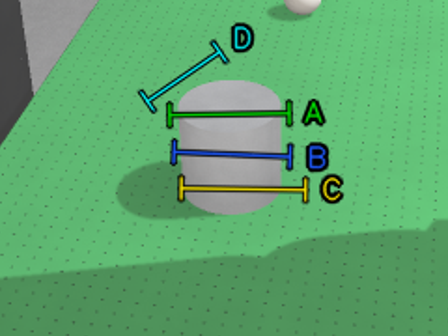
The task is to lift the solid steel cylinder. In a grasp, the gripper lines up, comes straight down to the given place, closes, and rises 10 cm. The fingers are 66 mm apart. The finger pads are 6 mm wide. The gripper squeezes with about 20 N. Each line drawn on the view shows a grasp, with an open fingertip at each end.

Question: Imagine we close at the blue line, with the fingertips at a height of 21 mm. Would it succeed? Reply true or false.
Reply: true
